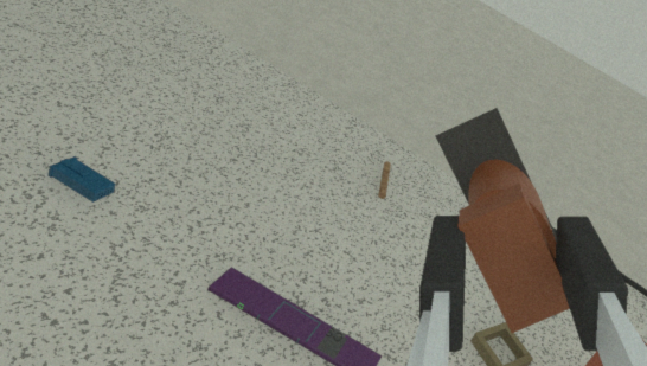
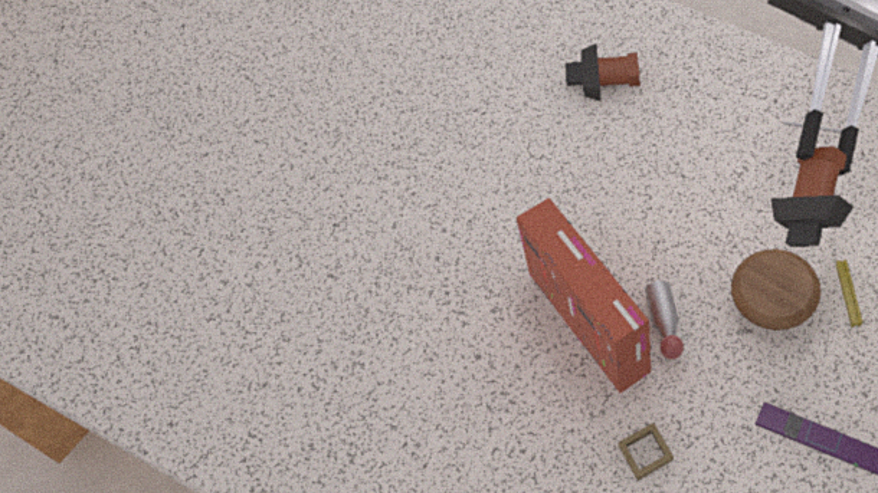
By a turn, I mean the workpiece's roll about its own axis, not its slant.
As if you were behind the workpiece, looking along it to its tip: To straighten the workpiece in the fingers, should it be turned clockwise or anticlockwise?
clockwise
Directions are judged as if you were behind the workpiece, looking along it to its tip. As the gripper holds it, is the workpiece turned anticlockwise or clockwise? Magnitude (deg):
26° anticlockwise
